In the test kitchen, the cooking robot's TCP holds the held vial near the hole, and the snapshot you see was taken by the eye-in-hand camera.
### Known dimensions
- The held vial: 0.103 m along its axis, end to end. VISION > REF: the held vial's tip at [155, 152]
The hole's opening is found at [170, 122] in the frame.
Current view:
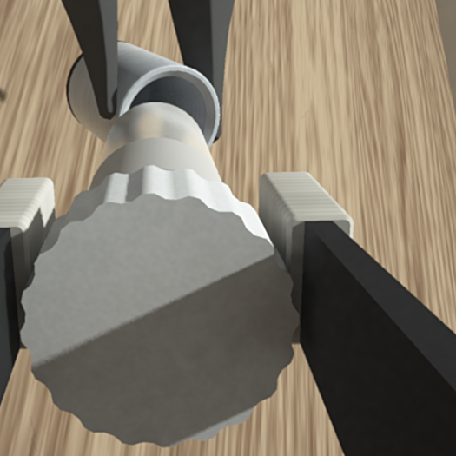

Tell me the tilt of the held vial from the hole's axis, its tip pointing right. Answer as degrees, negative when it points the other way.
+24
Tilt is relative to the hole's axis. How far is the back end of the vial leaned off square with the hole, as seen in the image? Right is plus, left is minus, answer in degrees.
-24°
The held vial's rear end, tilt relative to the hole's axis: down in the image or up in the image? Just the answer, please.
up
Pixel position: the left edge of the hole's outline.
[128, 127]
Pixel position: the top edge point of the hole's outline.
[170, 77]
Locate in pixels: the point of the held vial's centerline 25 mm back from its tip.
[155, 174]
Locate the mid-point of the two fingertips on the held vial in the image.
[156, 227]
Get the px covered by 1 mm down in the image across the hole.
3.3
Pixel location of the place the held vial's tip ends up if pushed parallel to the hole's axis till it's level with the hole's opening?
[120, 127]
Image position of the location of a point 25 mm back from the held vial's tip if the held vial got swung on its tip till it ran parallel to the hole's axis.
[199, 183]
